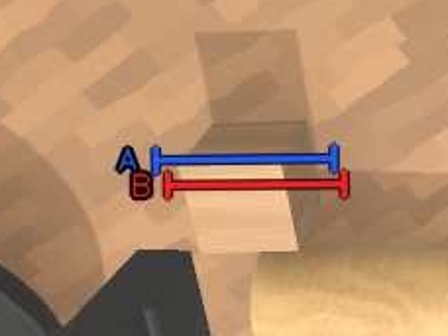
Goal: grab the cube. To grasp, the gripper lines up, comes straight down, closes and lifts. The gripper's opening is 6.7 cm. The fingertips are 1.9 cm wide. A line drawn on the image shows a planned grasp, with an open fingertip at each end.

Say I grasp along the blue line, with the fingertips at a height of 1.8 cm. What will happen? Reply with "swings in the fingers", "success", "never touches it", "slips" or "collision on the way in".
success
